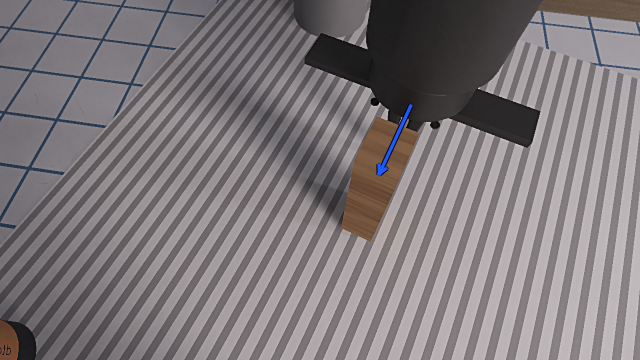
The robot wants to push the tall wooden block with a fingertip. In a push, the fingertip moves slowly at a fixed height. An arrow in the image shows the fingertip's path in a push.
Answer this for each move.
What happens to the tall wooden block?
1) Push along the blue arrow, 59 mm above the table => It starts to tip over.
